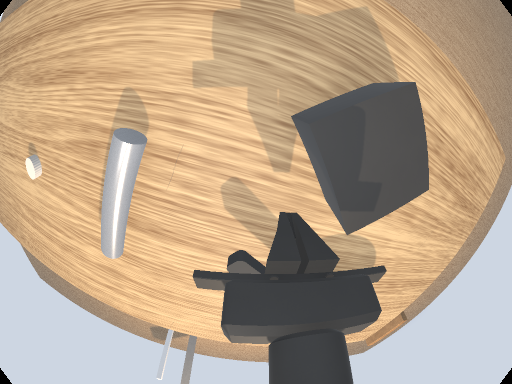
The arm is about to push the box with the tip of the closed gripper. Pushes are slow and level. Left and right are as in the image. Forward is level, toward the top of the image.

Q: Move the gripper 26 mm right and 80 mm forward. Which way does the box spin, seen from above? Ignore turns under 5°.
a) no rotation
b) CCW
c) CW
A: c

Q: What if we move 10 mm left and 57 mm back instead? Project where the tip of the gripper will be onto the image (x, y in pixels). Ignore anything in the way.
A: (272, 262)

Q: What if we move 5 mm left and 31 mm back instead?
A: (279, 243)
